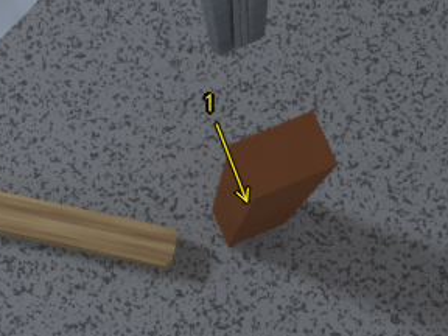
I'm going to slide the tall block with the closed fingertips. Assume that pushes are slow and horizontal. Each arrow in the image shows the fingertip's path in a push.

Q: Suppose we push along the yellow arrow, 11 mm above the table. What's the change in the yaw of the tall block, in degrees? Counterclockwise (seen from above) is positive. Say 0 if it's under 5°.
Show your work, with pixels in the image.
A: The push goes from (216, 123) to (246, 201).
In the image, it goes mostly down.
The center of mass is at (262, 191). Projected to the push's height, it's at (250, 212).
The push's line passes through the center of mass.
Pushing down, through the center of mass, slides it with almost no turn.
Answer: 0
